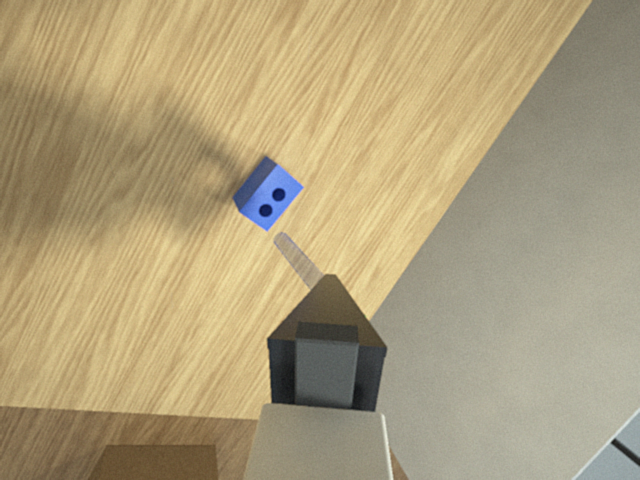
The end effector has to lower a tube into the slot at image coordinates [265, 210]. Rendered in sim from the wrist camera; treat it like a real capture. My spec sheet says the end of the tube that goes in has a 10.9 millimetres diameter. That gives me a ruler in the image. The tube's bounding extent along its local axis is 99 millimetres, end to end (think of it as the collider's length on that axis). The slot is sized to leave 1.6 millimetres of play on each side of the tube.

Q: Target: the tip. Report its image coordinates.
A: [280, 238]
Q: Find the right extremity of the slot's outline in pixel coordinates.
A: [272, 209]
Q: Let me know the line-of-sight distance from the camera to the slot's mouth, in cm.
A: 29.7 cm
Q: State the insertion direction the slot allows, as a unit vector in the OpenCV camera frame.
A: [-0.38, -0.40, 0.83]
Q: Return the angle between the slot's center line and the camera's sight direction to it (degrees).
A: 23°
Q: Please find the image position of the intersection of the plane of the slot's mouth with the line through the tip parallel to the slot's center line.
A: [255, 201]
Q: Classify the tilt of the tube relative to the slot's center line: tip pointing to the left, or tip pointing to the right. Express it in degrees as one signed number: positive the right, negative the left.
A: -3
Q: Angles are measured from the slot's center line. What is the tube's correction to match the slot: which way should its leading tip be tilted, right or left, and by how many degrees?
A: Right, 3 degrees
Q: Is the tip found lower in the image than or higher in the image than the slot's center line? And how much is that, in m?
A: higher, 0.011 m
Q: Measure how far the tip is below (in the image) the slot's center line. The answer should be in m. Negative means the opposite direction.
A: -0.011
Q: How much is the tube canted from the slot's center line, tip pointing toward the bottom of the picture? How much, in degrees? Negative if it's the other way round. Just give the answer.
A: 0
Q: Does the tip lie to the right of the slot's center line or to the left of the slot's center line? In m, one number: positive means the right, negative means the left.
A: -0.009
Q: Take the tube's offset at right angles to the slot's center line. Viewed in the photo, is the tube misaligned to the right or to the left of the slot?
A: Left
